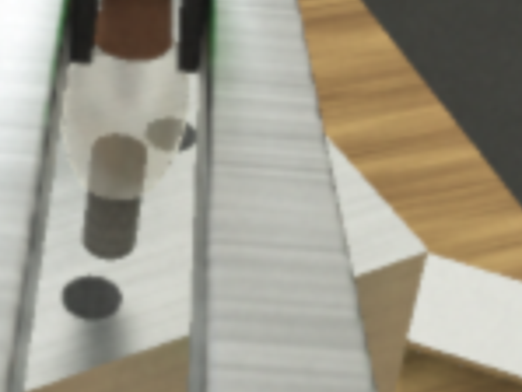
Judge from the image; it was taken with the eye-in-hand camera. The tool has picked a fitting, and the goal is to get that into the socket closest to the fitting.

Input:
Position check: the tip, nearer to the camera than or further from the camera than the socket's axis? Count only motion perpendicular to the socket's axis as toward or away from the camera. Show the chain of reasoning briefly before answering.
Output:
Tip at (108, 242), socket at (91, 297)
Gap along the axis ≈ 5.9 mm
Pushed straight in, it lands at (105, 282)
Its miss has a component of 15.8 px further from the camera
Scale that way ≈ 6.74 px/mm
Offset = 15.8 / 6.74 = 2.3 mm
So: further
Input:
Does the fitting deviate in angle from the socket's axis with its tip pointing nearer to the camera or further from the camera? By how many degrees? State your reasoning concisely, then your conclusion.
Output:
If it were straight, the fitting would be seen about 46° from end-on
It's seen about 48° from end-on
Its top leans 48 - 46 = 2° further from the camera, so its tip points nearer to the camera
So: nearer, 2°
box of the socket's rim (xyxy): [61, 275, 122, 320]
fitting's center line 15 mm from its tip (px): (121, 131)
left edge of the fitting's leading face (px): (81, 240)
